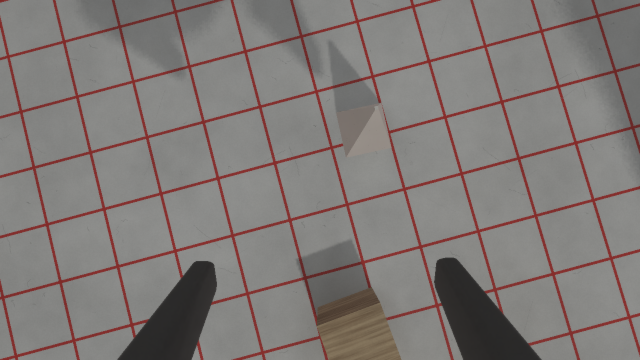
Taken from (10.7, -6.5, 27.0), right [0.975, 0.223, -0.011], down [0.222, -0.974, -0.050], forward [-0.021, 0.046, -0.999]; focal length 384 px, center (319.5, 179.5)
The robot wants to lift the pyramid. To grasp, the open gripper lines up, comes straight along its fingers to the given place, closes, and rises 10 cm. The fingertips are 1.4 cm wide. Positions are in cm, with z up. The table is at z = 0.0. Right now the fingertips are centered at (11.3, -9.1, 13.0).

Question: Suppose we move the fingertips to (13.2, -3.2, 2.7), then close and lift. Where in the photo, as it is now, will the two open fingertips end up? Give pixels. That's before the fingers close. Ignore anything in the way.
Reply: (311, 158) and (435, 156)

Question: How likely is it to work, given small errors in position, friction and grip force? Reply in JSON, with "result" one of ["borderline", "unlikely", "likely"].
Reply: {"result": "unlikely"}
